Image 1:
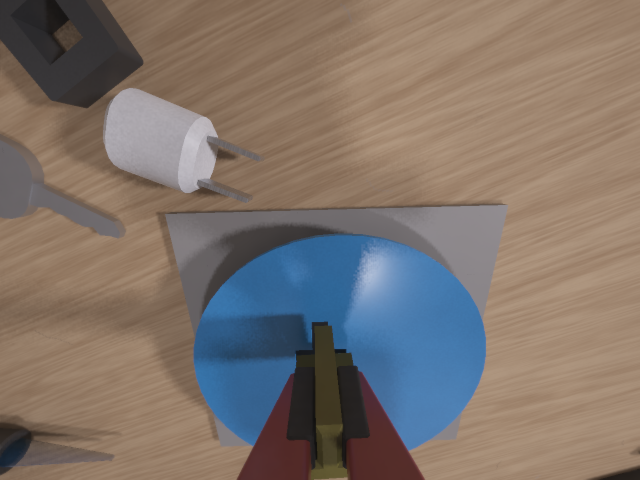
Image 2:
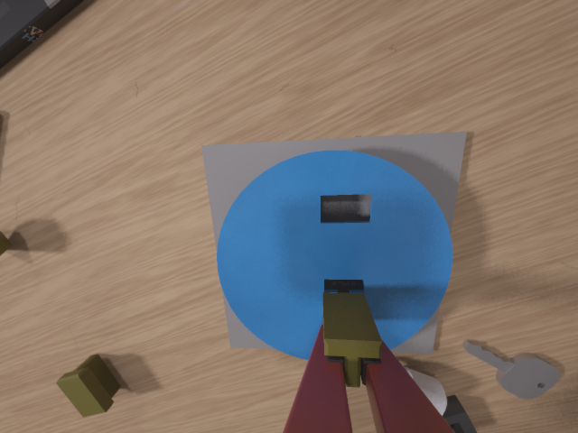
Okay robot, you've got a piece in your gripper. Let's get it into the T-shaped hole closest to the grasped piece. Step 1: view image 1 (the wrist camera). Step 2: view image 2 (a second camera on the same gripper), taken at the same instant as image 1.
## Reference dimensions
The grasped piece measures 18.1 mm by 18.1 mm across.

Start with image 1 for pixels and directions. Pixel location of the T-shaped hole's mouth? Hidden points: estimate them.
(320, 344)
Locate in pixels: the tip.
(323, 345)
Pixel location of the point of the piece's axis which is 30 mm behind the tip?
(329, 448)
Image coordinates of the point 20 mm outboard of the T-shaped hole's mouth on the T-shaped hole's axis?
(320, 394)
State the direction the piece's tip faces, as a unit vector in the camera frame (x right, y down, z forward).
[-0.04, -0.39, 0.92]
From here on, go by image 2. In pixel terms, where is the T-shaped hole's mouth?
(344, 296)
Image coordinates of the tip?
(342, 309)
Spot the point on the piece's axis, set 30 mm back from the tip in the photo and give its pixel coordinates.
(352, 362)
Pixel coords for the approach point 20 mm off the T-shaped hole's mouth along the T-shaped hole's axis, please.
(351, 327)
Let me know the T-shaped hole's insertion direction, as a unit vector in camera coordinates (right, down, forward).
[0.08, -0.27, 0.96]
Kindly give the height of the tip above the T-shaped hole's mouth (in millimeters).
5 mm
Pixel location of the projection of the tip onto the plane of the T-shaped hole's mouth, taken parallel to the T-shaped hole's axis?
(341, 303)
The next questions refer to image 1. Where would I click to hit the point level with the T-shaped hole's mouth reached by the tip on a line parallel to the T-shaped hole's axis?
(323, 335)
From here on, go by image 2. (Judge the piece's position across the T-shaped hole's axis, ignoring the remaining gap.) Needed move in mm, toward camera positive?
3 mm
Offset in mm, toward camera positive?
-3 mm
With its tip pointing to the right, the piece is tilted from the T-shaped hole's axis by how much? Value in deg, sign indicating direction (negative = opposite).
1
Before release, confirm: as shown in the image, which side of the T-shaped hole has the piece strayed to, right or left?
Left
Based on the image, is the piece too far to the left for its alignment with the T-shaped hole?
Yes
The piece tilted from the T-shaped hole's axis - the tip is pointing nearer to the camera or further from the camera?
Further
